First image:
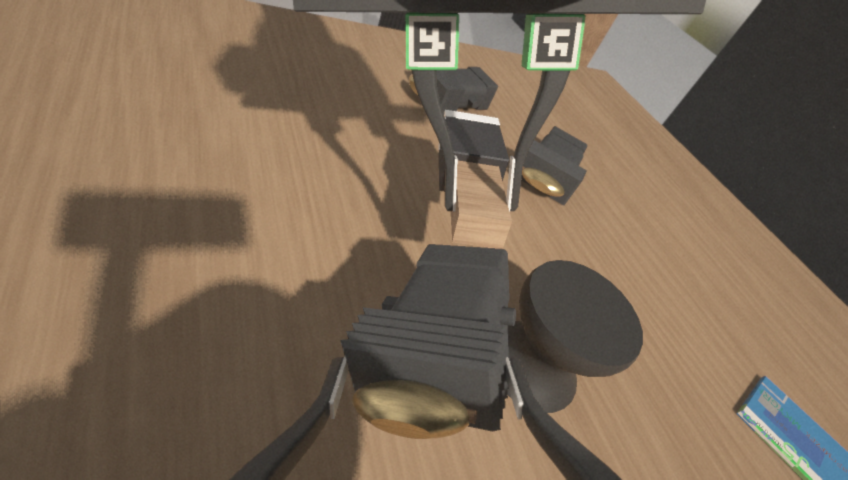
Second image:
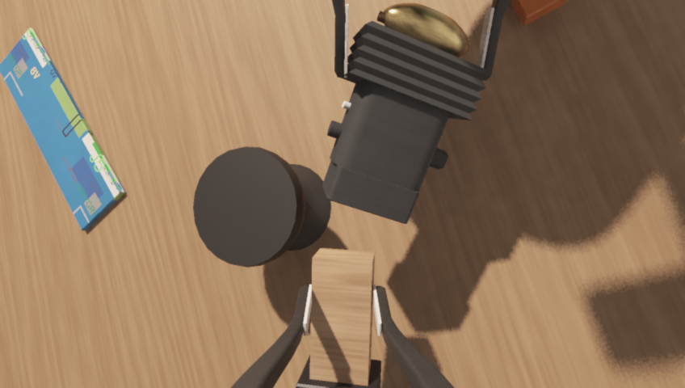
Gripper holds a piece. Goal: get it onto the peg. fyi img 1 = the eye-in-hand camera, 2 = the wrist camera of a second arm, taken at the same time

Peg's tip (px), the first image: [481, 232]
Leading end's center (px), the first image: [468, 272]
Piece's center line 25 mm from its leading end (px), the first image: [448, 317]
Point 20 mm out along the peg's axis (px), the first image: [486, 266]
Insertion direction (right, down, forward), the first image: [0.01, -0.61, 0.80]
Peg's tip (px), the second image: [344, 254]
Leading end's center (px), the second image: [362, 203]
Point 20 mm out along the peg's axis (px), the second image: [346, 196]
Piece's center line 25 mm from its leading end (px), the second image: [387, 136]
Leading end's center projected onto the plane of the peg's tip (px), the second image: [360, 251]
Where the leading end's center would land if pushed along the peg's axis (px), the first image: [465, 243]

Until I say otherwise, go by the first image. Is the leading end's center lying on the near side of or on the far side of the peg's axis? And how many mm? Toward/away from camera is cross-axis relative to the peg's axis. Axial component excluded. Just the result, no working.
4.3 mm to the far side

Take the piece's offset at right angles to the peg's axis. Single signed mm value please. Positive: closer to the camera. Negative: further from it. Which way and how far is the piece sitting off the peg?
-4.3

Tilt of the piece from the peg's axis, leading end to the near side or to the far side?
Far side

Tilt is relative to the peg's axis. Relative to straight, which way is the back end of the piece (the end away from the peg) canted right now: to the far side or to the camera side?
Camera side

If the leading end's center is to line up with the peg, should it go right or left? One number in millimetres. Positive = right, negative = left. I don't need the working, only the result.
6.5

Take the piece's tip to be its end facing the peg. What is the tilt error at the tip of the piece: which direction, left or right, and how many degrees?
Right, 17°

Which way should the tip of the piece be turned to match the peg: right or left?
Left

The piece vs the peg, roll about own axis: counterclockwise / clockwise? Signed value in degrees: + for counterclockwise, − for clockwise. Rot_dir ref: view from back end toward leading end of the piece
17

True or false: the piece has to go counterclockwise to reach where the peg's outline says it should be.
False.

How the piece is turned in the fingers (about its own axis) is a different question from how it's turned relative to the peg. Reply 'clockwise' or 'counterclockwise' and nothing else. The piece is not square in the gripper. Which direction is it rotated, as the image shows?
counterclockwise

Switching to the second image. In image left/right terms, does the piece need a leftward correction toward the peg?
Yes

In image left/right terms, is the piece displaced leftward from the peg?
No
